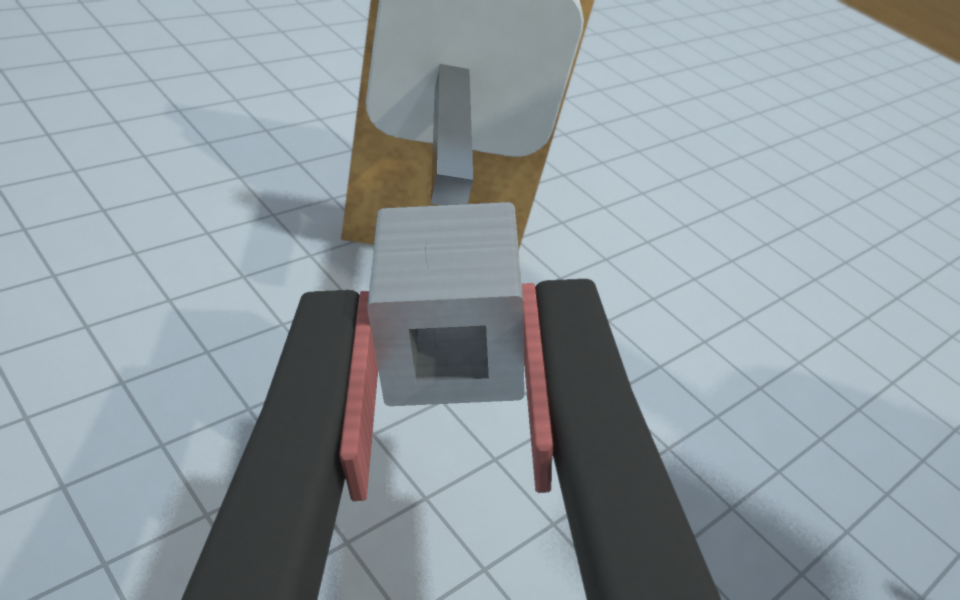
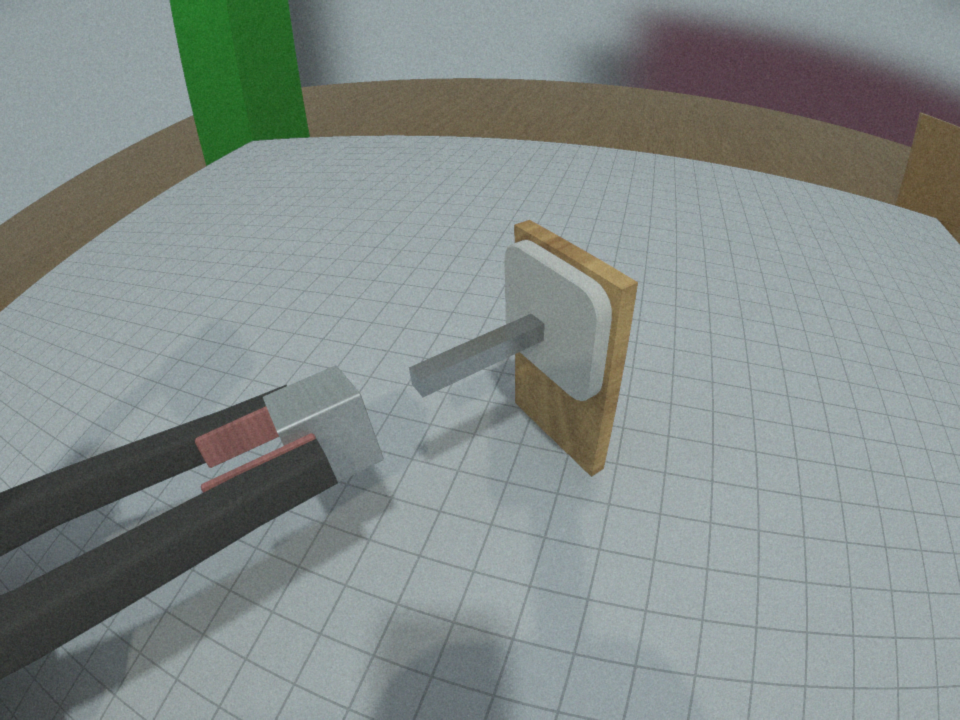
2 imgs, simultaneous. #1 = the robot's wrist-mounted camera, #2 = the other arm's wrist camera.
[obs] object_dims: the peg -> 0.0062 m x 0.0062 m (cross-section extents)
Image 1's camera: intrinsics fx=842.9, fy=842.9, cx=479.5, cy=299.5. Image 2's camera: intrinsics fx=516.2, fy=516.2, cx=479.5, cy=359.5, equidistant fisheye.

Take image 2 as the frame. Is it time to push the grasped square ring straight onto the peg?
No. Turn the grasped square ring 14 degrees clockwise, as seen from its tail end. Then push it straight on.
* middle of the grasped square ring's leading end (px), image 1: (450, 257)
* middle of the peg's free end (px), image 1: (451, 191)
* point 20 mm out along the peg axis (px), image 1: (451, 267)
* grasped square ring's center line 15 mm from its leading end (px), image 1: (449, 324)
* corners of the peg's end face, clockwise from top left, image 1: (436, 173), (473, 179), (466, 209), (430, 203)
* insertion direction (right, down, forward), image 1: [-0.02, -0.67, 0.74]
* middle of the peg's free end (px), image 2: (415, 382)
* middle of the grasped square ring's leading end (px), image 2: (359, 411)
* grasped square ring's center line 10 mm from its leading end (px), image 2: (323, 427)
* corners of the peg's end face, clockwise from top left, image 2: (408, 367), (419, 380), (422, 397), (411, 384)
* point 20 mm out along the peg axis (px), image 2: (346, 414)
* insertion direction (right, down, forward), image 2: [0.83, -0.39, 0.39]
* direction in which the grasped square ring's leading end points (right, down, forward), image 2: [0.83, -0.39, 0.39]
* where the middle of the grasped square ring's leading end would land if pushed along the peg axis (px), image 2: (416, 385)
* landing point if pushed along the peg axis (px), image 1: (450, 196)
